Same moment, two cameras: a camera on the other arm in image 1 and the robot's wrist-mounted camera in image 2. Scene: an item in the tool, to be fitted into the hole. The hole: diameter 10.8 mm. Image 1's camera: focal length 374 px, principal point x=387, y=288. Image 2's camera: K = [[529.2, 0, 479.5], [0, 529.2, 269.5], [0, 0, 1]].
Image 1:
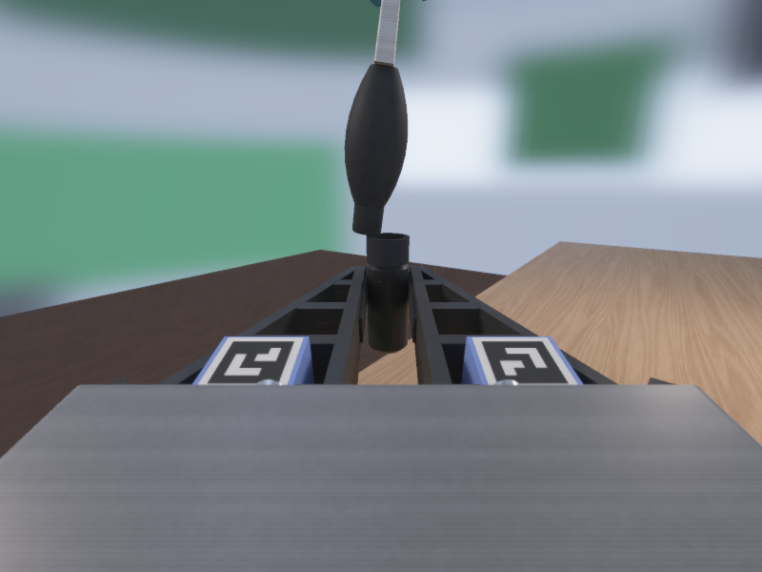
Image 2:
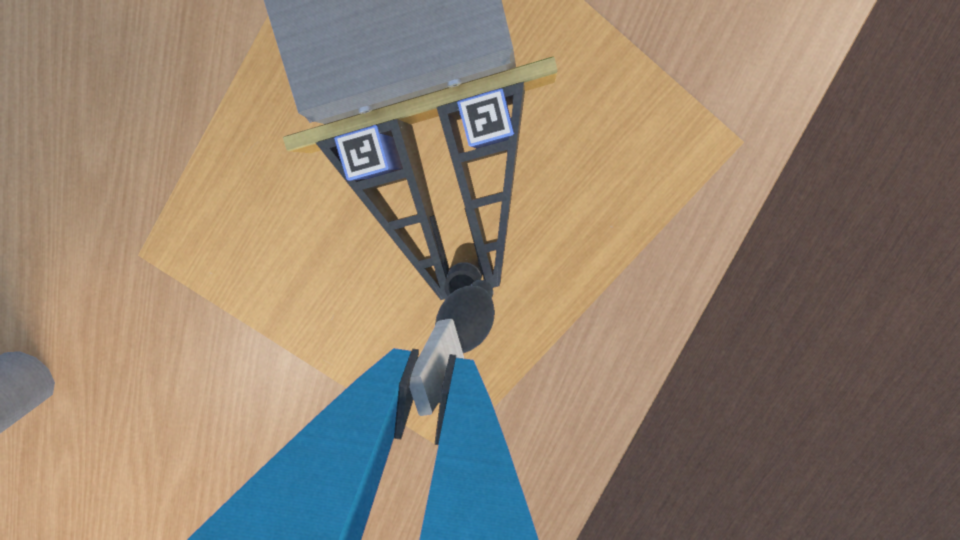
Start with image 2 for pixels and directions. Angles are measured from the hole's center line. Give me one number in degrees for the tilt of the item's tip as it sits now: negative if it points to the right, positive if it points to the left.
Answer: -8°
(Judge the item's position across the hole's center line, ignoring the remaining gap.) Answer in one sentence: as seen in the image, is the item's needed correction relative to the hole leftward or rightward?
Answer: Its needed correction is leftward.
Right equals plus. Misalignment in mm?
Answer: 7.5 mm
